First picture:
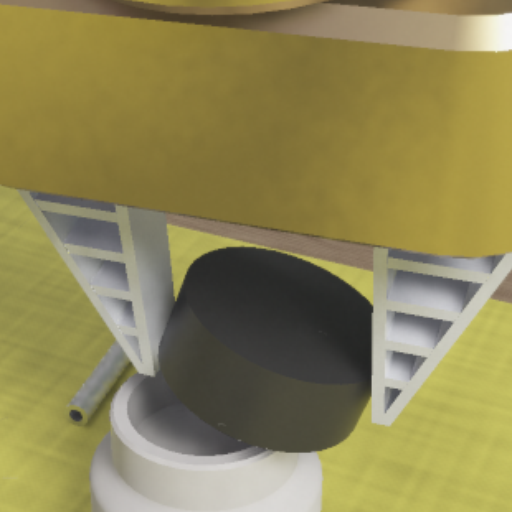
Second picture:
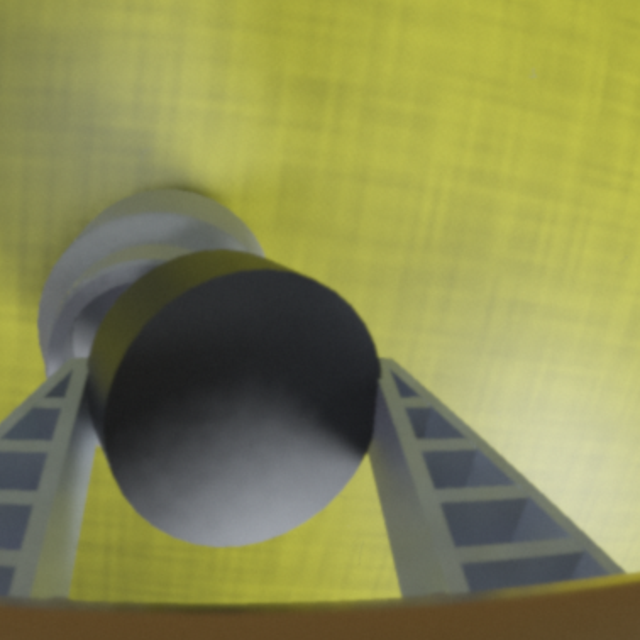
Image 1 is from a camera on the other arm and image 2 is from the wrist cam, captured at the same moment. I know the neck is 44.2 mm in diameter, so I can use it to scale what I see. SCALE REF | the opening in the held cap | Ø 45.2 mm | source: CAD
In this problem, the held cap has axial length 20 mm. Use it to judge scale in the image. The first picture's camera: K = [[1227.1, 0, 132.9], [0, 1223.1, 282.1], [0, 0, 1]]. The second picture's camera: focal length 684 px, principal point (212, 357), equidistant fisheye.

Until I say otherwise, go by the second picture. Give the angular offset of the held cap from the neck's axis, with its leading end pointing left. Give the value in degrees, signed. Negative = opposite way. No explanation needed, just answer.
17.4

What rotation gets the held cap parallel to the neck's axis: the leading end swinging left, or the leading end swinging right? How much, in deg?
Right, 17.4°

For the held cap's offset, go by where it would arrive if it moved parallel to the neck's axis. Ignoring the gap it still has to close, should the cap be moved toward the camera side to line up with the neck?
No

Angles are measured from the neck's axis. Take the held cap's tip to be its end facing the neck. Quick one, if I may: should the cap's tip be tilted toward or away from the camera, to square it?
Toward

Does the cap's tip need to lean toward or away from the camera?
It needs to lean toward the camera.
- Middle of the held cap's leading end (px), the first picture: (258, 378)
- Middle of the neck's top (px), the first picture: (204, 406)
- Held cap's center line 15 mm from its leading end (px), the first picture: (281, 327)
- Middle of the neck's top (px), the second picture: (151, 368)
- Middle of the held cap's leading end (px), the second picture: (214, 377)
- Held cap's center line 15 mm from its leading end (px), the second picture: (242, 407)
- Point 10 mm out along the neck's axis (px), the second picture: (147, 389)
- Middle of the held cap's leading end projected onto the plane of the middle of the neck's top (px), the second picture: (214, 358)
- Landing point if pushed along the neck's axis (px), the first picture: (258, 411)

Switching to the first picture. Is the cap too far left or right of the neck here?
right

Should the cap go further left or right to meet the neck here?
left
